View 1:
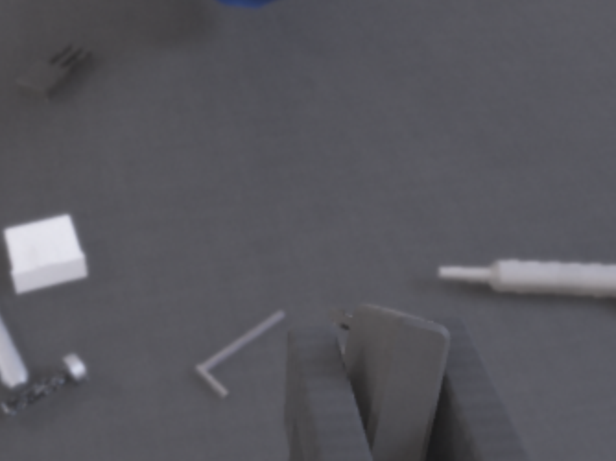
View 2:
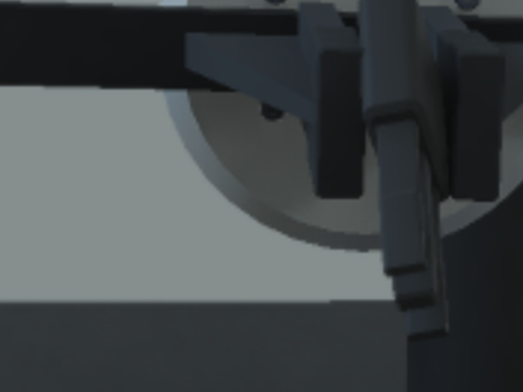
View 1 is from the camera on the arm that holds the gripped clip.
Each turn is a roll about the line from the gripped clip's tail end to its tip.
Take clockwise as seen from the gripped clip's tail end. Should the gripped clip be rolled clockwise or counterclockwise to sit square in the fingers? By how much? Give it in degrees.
counterclockwise, 17.0 degrees
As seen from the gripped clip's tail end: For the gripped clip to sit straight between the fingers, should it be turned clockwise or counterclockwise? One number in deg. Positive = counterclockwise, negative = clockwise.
+17.0
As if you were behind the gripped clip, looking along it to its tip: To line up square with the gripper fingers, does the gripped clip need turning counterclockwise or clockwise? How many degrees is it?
counterclockwise, 17.0 degrees
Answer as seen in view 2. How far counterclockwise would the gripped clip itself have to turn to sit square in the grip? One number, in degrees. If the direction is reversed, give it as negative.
-17.0
